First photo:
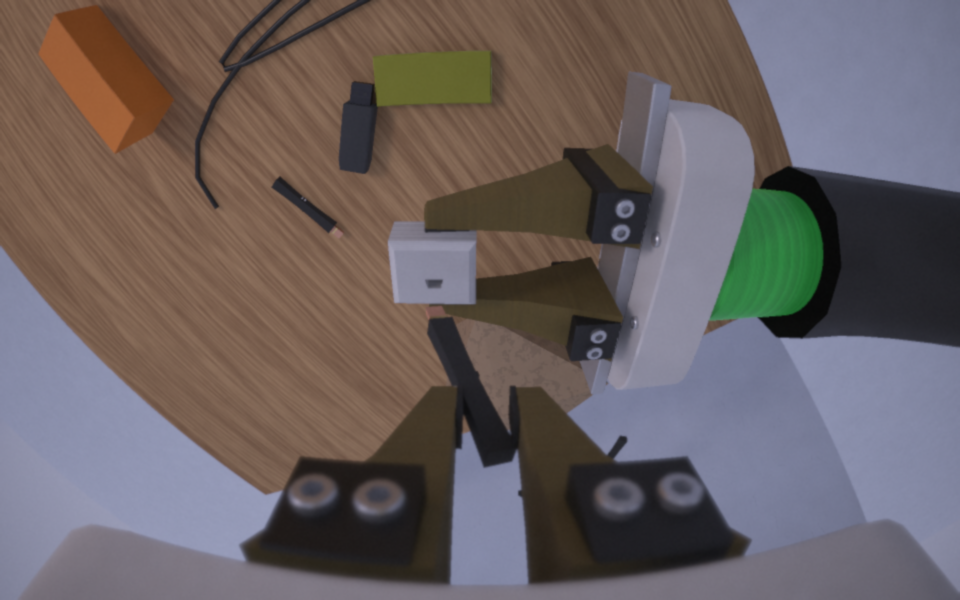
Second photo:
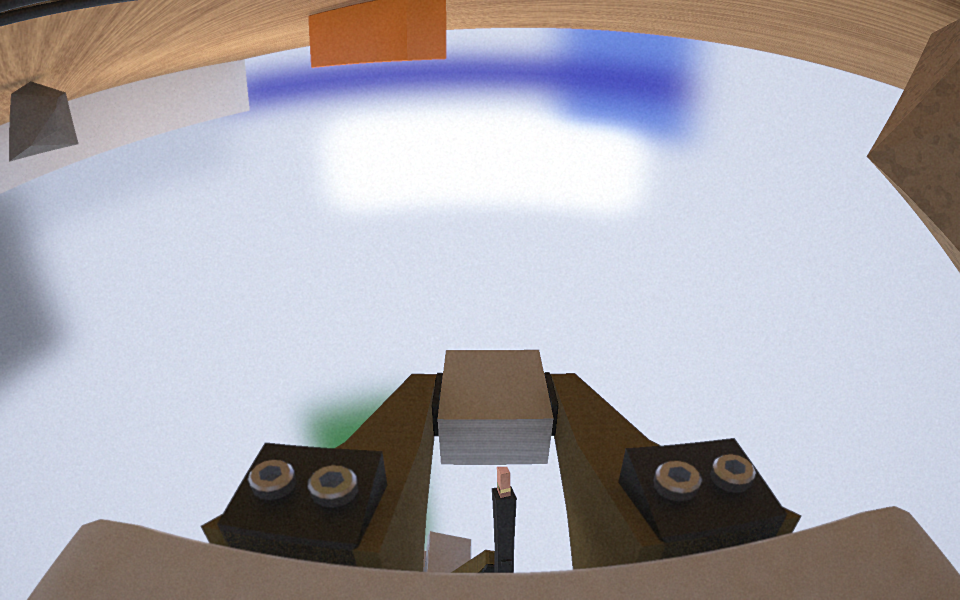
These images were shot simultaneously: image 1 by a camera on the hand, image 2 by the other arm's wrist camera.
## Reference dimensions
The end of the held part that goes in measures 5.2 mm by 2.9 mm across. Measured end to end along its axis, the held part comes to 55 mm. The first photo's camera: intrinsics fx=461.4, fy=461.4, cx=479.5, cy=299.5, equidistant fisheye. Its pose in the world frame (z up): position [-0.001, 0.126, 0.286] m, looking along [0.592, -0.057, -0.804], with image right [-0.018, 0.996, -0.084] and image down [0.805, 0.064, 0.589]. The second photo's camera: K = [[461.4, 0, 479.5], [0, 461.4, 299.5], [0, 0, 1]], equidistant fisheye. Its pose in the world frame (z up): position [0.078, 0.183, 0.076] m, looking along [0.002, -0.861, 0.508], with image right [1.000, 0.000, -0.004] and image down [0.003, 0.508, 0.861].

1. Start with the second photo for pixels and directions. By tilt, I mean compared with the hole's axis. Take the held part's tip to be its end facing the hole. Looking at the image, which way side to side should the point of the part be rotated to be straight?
Right
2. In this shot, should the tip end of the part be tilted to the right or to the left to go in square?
It should be tilted to the right.
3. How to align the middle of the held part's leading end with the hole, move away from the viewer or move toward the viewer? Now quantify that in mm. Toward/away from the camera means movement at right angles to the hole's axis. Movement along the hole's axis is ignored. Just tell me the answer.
0.6 mm away
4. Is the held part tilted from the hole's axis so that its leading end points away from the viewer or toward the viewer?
away
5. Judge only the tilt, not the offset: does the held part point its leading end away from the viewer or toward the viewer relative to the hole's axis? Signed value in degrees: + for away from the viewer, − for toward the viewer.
20
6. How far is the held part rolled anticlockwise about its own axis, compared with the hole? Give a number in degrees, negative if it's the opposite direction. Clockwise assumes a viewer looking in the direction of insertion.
-9
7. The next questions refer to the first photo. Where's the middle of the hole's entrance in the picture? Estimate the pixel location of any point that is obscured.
[434, 284]
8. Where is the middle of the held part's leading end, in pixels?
[432, 310]
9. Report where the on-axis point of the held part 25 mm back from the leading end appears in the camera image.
[458, 366]
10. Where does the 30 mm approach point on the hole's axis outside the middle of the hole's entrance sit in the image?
[426, 345]
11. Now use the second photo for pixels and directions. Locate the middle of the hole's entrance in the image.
[503, 432]
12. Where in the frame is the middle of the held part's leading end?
[503, 469]
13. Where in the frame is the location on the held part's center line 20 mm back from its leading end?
[504, 529]
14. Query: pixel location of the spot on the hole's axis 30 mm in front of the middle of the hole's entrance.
[500, 506]
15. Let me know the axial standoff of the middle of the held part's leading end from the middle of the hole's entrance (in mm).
13.3
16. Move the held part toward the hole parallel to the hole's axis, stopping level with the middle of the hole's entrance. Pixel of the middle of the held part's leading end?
[505, 434]
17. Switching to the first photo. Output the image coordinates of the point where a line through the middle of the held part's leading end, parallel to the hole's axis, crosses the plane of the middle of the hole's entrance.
[436, 285]
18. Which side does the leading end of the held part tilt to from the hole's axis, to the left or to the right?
left
